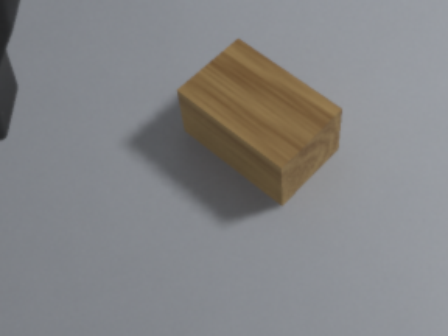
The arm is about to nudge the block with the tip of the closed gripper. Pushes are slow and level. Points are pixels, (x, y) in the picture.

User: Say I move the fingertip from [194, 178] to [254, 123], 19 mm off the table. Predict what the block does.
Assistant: It slides along with almost no turn.
